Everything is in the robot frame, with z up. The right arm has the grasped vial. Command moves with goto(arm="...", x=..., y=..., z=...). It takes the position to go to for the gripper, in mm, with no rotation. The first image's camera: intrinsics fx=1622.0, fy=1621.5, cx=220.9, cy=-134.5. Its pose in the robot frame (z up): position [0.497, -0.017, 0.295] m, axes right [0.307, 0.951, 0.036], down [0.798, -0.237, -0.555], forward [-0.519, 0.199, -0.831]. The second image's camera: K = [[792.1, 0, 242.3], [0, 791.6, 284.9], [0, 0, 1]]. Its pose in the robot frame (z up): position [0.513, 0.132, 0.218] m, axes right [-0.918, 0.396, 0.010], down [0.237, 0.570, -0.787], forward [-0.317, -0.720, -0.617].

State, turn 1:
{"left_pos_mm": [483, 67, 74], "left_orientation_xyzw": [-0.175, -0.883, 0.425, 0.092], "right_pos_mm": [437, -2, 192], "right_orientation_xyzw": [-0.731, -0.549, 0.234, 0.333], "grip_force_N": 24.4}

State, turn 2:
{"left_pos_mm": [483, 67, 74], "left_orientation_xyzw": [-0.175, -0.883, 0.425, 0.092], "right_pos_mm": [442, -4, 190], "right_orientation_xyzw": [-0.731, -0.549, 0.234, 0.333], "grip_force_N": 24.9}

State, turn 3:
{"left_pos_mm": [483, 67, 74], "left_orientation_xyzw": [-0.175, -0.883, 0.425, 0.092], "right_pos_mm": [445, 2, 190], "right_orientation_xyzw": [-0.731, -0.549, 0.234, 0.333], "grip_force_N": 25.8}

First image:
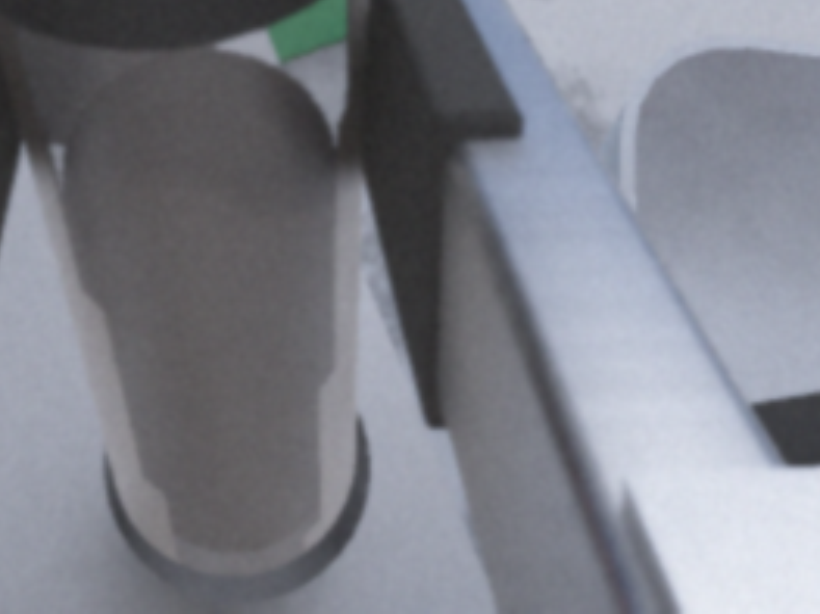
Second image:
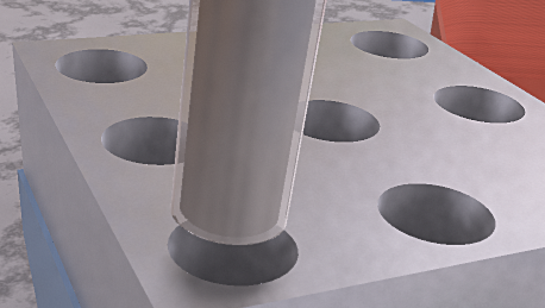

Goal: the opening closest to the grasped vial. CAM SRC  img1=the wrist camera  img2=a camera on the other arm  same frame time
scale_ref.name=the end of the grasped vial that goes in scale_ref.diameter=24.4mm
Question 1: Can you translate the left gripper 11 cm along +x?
goto(arm="left", x=593, y=67, z=74)
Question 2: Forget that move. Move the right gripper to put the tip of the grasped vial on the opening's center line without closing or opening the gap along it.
goto(arm="right", x=444, y=3, z=190)
